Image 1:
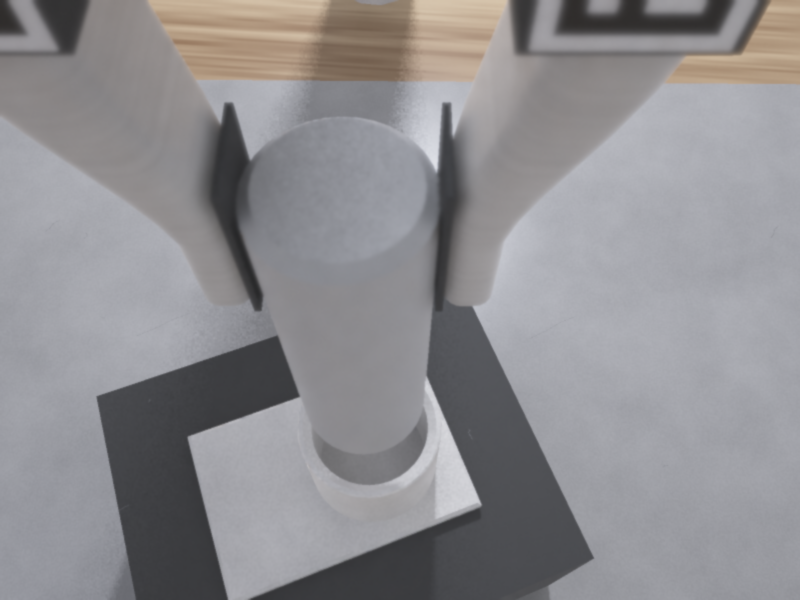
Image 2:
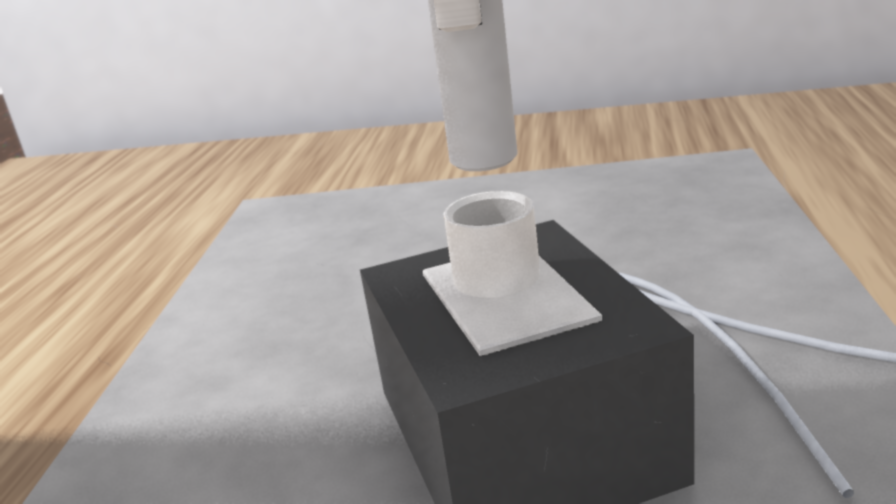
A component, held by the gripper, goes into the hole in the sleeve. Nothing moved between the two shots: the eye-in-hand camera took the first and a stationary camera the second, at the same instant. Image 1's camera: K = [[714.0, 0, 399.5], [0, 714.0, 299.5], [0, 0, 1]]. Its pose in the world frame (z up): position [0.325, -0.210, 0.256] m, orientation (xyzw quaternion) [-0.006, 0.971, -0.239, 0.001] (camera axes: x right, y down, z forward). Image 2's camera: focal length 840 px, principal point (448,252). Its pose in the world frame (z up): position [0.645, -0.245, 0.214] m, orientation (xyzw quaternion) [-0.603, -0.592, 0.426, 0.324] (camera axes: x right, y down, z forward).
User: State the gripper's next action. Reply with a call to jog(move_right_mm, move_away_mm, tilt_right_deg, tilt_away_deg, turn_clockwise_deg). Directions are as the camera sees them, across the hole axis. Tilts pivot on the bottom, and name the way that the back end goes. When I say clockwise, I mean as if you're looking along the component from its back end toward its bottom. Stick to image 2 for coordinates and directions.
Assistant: jog(-0.5, 0.3, 0, 0, 0)
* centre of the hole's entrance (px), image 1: (369,424)
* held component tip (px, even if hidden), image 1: (364,398)
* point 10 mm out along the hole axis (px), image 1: (368,411)
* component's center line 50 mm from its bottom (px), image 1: (351,293)
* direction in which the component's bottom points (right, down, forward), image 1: [0.00, 0.46, 0.89]
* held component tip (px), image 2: (483,160)
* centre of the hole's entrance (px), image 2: (488,208)
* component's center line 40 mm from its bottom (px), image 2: (472,59)
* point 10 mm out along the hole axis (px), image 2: (485,185)
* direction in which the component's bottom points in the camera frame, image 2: [0.13, 0.89, 0.43]
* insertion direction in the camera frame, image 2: [0.13, 0.89, 0.43]
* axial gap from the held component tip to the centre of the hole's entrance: 20 mm
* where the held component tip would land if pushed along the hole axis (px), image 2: (489,208)
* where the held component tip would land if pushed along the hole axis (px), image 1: (368,426)

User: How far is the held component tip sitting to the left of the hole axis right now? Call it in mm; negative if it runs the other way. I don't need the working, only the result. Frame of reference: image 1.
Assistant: 0

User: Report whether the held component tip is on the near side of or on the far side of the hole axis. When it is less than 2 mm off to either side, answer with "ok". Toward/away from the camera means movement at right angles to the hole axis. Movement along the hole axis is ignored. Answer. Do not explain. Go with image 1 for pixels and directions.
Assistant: ok
